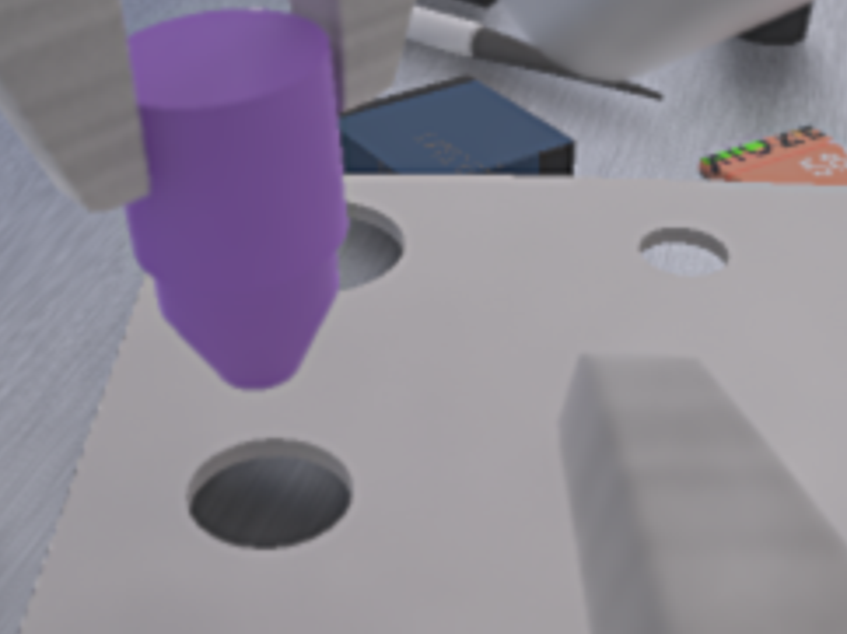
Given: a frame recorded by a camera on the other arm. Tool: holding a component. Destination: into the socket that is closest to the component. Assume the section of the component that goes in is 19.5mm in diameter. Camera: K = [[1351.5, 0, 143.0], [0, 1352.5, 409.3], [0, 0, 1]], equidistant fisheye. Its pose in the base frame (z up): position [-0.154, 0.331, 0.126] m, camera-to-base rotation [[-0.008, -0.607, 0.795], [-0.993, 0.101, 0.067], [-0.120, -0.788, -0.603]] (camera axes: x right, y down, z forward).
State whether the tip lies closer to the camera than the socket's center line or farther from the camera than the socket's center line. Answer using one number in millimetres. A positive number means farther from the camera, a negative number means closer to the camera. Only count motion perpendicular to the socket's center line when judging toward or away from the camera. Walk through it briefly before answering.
Tip at (259, 364), socket at (269, 491)
Gap along the axis ≈ 20.8 mm
Pushed straight in, it lands at (270, 504)
Its miss has a component of 12.9 px closer to the camera
Scale that way ≈ 5.48 px/mm
Offset = 12.9 / 5.48 = 2.4 mm
Answer: -2.4
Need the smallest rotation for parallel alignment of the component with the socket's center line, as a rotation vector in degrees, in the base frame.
[3, 1, 0]
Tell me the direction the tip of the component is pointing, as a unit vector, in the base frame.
[0.02, -0.05, -1.00]
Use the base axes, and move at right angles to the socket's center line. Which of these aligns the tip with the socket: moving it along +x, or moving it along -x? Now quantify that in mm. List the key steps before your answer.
Move right ≈ 0.0 mm, along [-0.03, -1.00, 0.00]
Move farther from the camera ≈ 2.3 mm, along [1.00, -0.03, 0.00]
x: 0.0 × -0.03 + 2.3 × 1.0 = 2.3 mm
Answer: +x, 2.3 mm
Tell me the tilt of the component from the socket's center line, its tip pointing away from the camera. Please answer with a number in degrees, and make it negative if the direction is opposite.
1
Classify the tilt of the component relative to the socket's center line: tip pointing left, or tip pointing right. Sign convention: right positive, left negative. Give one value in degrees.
3
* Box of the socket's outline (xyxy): [186, 438, 353, 549]
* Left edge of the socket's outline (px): (186, 498)
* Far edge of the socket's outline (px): (265, 438)
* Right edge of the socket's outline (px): (353, 484)
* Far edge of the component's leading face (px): (256, 339)
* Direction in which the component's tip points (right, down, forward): [0.17, 0.77, 0.62]
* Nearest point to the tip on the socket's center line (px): (257, 351)
